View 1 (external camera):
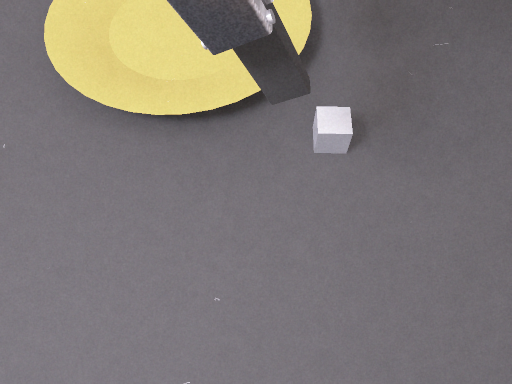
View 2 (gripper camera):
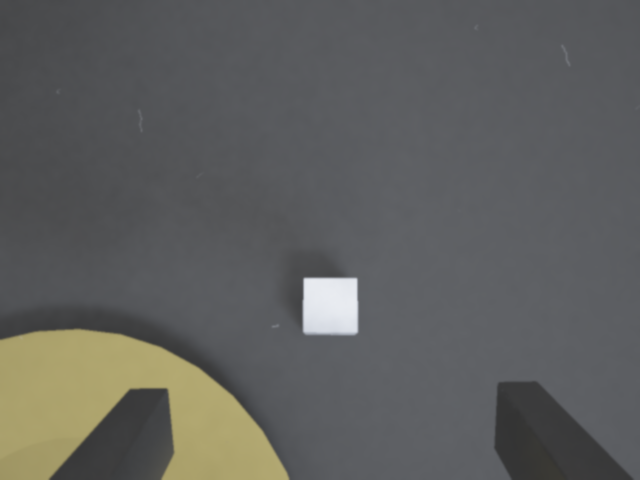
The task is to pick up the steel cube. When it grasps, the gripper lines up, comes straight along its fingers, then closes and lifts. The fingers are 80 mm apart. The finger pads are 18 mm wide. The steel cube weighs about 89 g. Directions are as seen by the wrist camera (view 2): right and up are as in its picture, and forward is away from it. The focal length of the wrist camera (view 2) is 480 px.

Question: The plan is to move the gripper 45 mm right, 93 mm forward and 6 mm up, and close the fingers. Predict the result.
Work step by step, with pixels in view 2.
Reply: Open fingertips: (338, 329) and (520, 325)
Their height above the table: 9 mm
Way in: a finger hits the steel cube at (339, 331).
Answer: A finger hits the steel cube on the way in.

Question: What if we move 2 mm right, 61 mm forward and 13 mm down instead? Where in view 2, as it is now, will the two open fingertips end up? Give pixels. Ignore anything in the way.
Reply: (226, 393) and (440, 390)

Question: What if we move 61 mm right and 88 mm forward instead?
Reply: (375, 344) and (561, 340)

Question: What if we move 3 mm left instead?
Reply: (158, 421) and (483, 416)

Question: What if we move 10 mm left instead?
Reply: (133, 421) and (456, 416)

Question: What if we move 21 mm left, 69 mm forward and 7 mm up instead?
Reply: (171, 338) and (375, 334)
